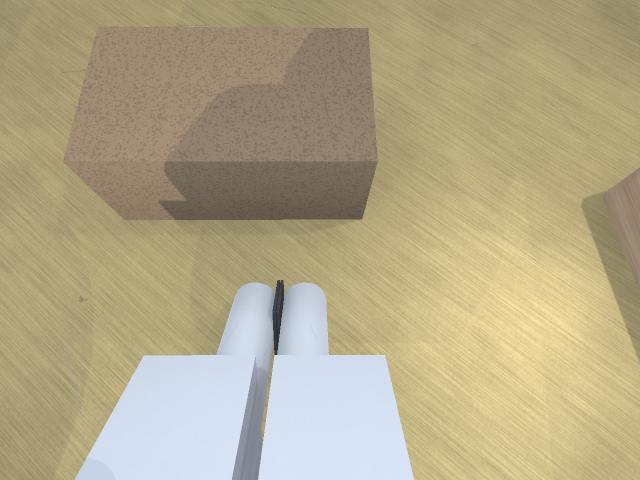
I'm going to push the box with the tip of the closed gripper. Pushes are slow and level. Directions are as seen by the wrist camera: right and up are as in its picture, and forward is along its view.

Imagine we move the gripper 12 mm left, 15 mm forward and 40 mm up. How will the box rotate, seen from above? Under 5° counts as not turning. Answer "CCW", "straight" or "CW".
straight
